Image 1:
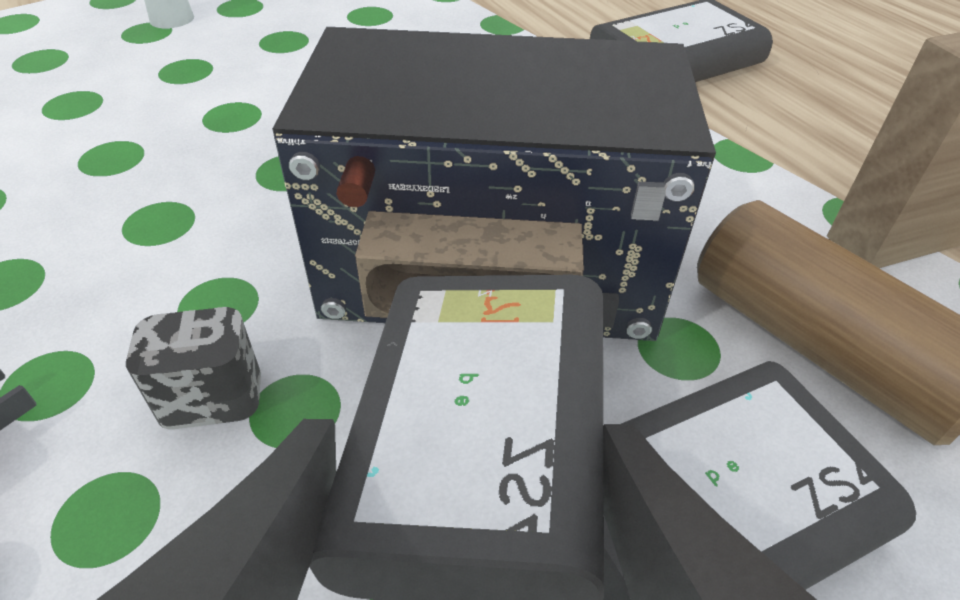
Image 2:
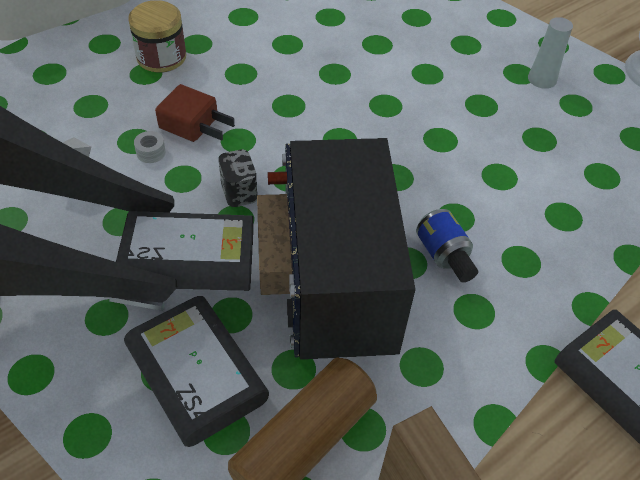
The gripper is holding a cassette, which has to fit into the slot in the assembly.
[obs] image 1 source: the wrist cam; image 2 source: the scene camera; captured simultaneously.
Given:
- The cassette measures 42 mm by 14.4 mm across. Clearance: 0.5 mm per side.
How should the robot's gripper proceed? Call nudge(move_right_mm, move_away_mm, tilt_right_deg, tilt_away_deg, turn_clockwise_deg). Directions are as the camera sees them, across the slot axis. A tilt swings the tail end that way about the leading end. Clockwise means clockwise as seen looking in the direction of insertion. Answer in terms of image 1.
nudge(-6.2, 2.6, 3, 3, 9)

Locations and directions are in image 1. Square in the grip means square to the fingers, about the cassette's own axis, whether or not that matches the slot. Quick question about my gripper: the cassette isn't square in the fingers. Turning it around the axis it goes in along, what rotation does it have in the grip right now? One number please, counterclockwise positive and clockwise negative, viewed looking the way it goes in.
9°

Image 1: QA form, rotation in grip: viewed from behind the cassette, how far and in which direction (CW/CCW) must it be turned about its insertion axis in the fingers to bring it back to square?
9° CW

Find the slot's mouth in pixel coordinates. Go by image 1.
[468, 295]

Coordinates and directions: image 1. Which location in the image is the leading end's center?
[497, 300]

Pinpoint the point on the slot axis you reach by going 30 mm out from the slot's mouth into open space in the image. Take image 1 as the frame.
[454, 415]

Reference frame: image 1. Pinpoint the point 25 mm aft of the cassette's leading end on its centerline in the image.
[482, 396]

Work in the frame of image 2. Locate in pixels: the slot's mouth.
[258, 244]

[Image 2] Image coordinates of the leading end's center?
[252, 252]

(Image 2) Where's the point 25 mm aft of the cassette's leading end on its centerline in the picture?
[197, 250]

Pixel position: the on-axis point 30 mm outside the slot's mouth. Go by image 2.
[194, 246]

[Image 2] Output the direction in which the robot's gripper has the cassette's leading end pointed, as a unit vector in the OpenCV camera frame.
[1.00, 0.03, 0.07]

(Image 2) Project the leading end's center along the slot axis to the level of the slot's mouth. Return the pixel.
[258, 251]

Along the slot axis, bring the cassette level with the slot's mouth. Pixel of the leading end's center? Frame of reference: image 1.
[498, 289]
